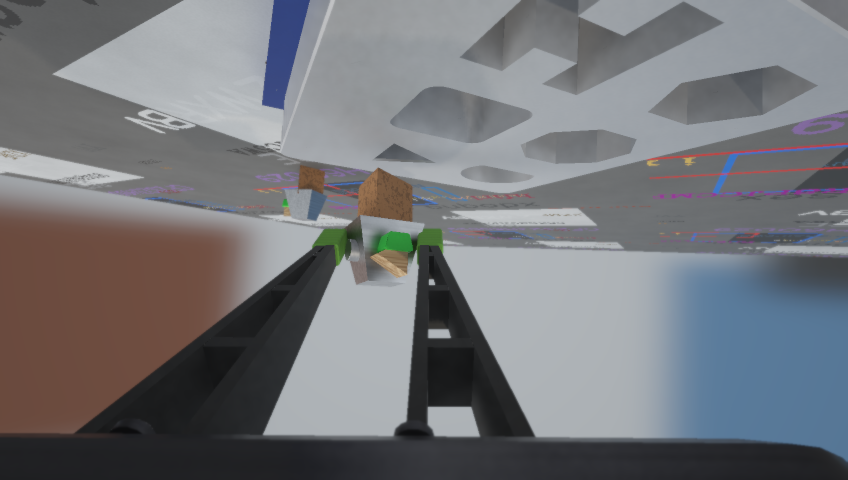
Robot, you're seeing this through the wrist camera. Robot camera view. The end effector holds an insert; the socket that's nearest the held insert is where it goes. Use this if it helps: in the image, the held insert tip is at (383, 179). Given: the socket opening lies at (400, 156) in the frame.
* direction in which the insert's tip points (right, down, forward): [0.00, -0.97, 0.23]
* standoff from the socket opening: 9.0 mm
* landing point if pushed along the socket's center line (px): (384, 158)
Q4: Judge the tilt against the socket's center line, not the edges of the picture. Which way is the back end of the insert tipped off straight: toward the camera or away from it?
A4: The back end is tipped toward the camera.
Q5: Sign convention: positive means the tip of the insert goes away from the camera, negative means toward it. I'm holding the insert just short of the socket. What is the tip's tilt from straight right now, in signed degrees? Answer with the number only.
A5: 9
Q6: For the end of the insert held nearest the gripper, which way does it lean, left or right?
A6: right
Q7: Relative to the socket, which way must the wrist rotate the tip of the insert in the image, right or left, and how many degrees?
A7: Right, 3 degrees
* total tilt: 10°
